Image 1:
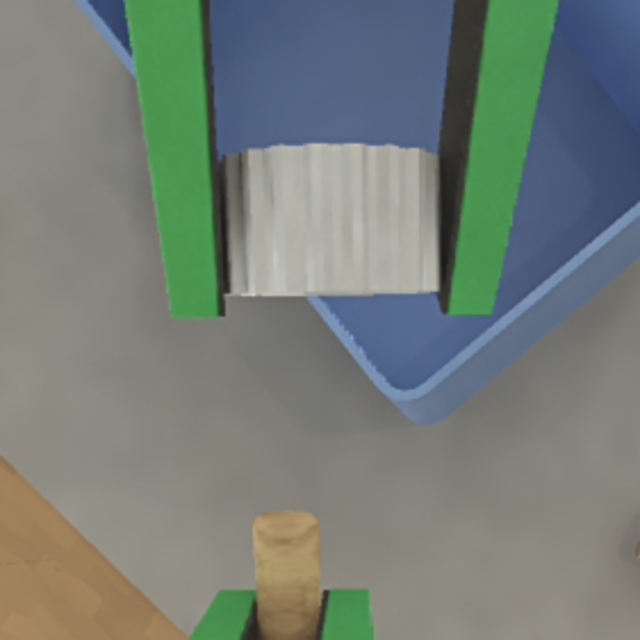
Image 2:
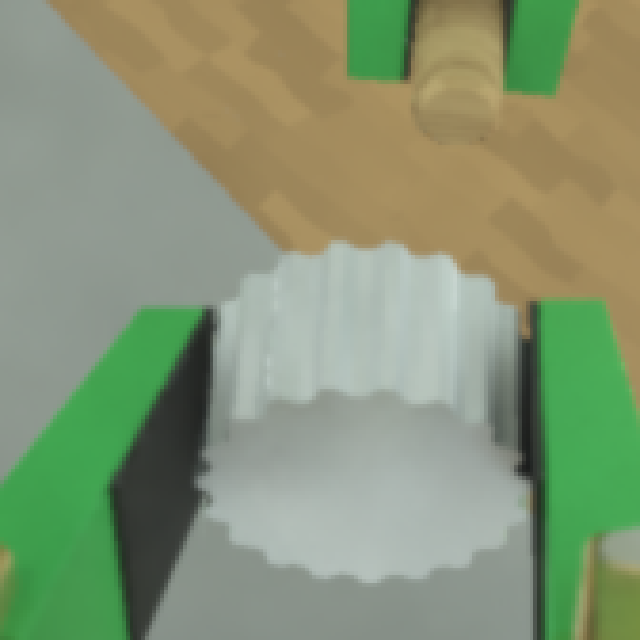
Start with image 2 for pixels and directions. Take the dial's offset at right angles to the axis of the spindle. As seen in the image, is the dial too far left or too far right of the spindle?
Too far left
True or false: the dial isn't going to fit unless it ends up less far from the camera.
True
